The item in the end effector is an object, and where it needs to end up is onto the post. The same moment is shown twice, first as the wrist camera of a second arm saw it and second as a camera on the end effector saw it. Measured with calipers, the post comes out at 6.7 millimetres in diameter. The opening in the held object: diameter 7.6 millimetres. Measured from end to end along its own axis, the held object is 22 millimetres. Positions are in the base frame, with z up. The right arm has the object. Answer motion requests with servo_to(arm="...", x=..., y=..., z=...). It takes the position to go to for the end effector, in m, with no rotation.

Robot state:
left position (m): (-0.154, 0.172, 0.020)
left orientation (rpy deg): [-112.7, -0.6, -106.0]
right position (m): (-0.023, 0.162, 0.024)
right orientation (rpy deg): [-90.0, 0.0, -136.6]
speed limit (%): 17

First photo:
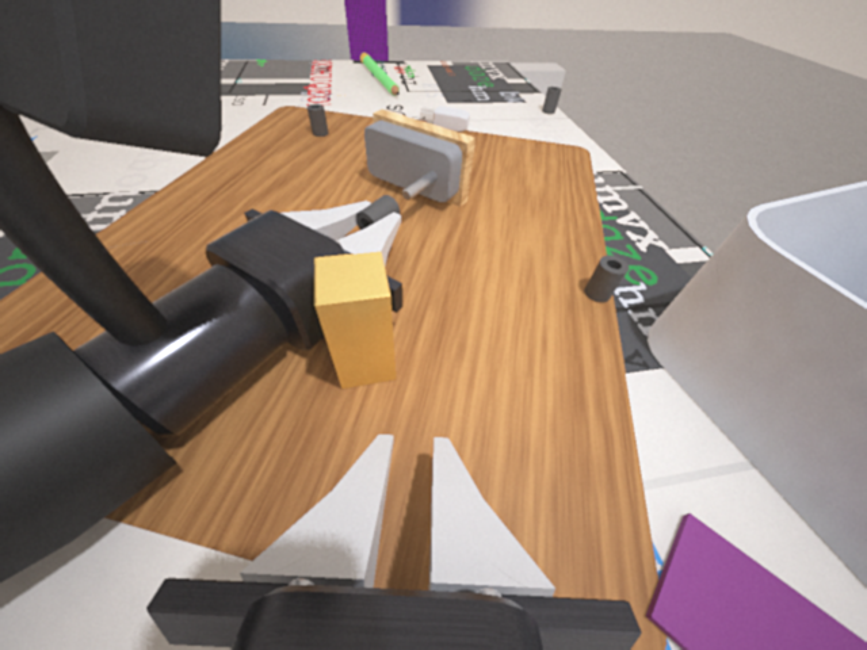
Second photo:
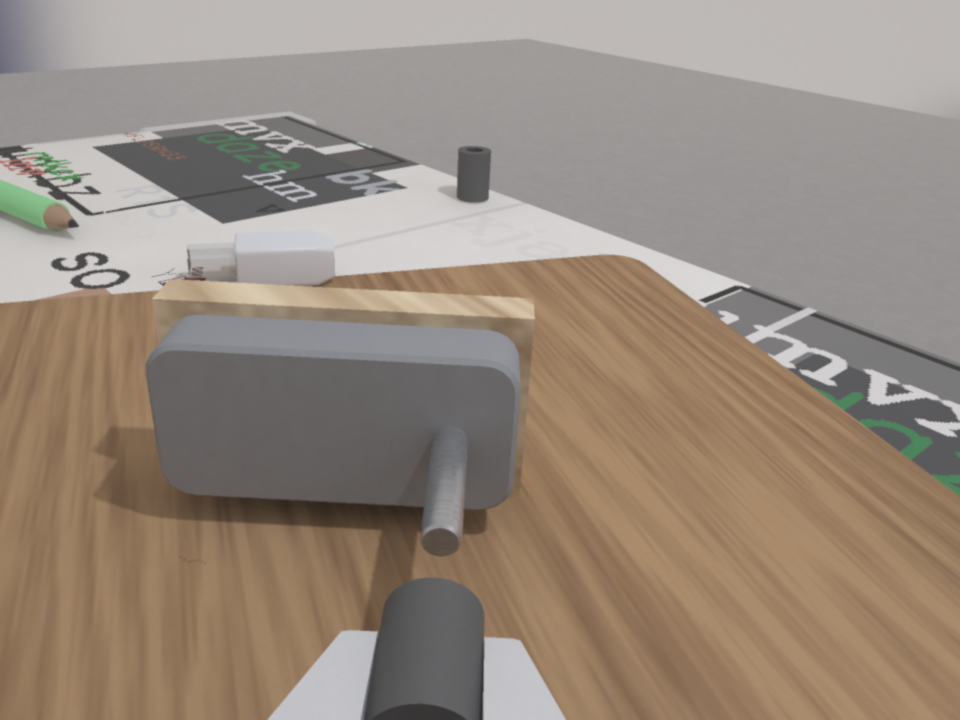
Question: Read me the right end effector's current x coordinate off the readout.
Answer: -0.023 m
